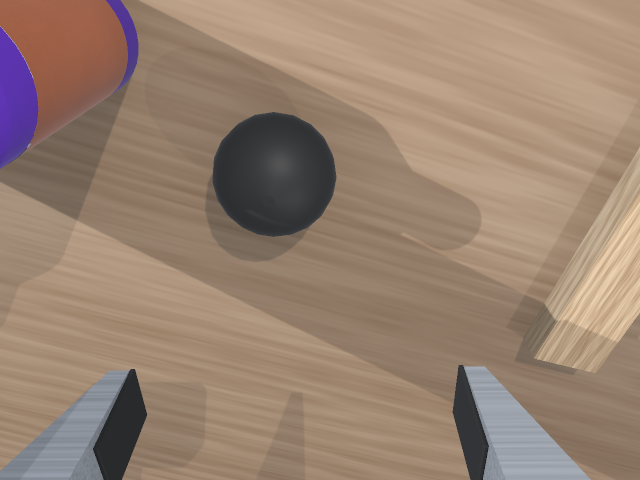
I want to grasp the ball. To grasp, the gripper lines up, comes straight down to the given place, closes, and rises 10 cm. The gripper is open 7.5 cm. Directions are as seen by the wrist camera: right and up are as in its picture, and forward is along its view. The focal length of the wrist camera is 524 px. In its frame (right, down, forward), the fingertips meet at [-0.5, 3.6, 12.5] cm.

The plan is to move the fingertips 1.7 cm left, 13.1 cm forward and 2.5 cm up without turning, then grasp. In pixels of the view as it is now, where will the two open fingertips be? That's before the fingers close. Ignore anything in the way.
[198, 264] and [351, 261]

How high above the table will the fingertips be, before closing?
3.6 cm

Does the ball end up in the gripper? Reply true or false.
false

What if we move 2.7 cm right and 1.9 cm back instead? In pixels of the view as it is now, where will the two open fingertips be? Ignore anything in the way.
[241, 418] and [613, 415]

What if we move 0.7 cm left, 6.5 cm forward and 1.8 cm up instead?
[184, 290] and [389, 287]

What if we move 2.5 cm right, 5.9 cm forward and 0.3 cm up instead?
[269, 336] and [483, 333]

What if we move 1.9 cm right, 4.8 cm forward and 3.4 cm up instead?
[248, 249] and [476, 244]
